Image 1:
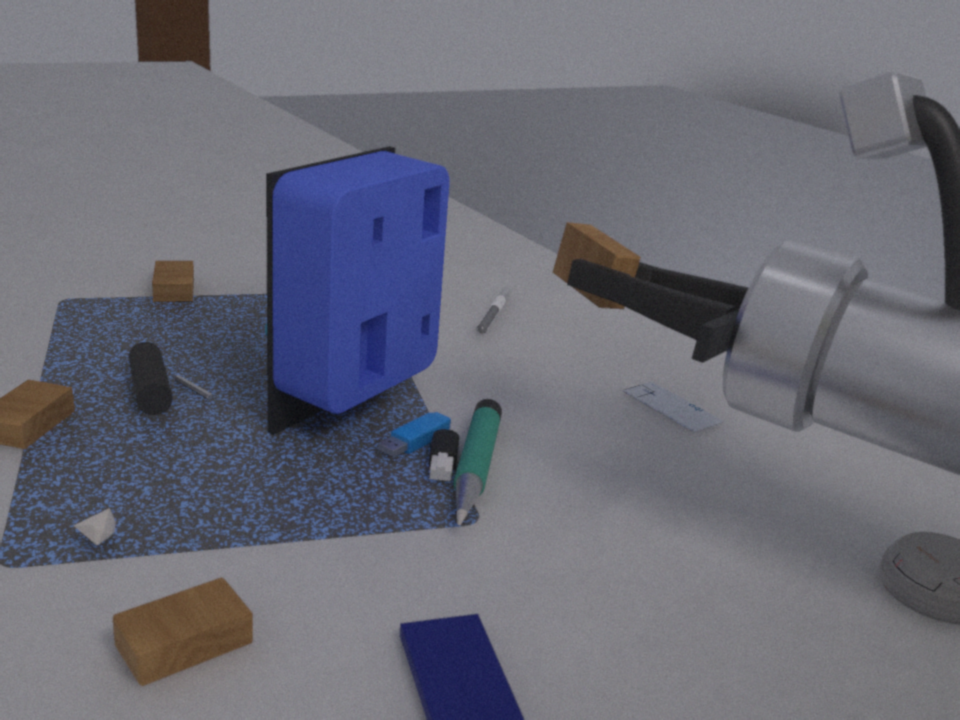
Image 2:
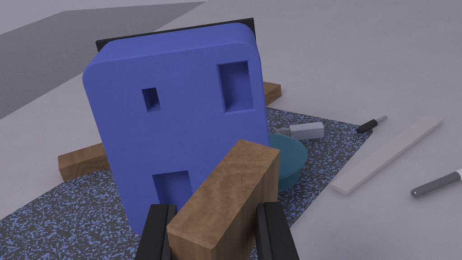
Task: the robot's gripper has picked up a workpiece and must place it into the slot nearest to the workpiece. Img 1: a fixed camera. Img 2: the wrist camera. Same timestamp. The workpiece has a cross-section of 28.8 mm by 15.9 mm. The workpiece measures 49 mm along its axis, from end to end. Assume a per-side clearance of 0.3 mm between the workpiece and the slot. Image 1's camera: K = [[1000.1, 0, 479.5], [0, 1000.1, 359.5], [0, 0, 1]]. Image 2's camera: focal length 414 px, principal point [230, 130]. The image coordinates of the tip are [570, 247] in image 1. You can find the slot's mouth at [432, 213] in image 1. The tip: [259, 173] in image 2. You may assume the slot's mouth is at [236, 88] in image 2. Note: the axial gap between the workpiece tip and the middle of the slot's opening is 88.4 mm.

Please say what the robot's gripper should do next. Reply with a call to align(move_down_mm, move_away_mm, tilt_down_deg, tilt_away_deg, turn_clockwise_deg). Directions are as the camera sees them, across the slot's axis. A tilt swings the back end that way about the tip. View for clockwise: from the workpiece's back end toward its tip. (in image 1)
align(2.3, -5.8, -12, 27, -8)
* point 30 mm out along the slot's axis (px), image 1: [475, 225]
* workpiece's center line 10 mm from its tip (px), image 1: [580, 254]
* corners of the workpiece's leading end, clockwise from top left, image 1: [566, 223], [588, 225], [574, 271], [553, 270]
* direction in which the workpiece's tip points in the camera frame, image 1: [-0.44, -0.45, 0.78]
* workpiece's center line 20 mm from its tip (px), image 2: [236, 206]
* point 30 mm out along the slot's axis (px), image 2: [238, 110]
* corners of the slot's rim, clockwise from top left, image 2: [218, 66], [247, 61], [253, 109], [225, 113]
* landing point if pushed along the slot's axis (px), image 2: [247, 86]
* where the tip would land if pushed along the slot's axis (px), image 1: [439, 210]
